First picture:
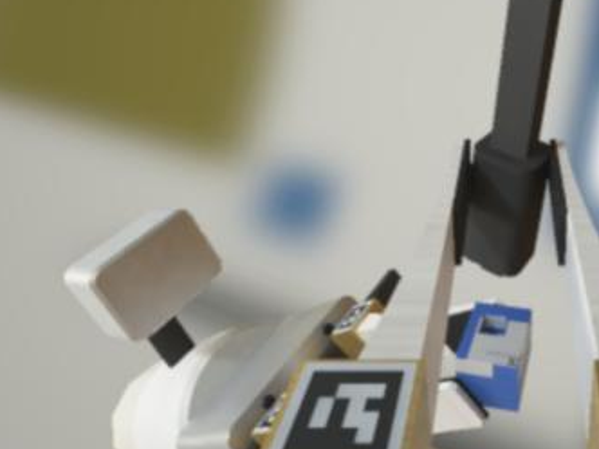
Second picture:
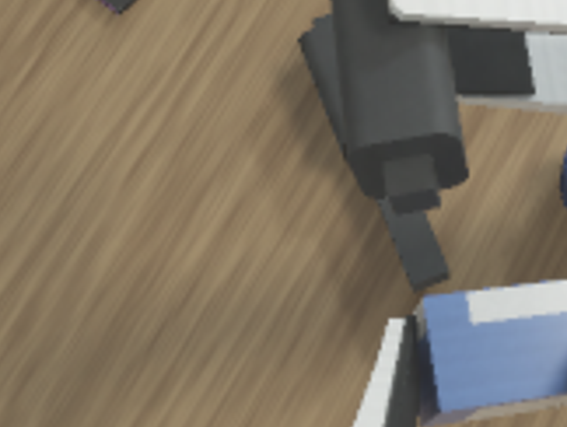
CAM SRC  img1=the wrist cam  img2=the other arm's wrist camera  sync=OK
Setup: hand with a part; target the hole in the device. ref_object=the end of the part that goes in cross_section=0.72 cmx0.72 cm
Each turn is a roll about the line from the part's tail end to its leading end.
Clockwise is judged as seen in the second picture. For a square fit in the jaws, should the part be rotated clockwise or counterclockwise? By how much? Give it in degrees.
27 degrees clockwise

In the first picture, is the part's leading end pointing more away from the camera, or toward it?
Away
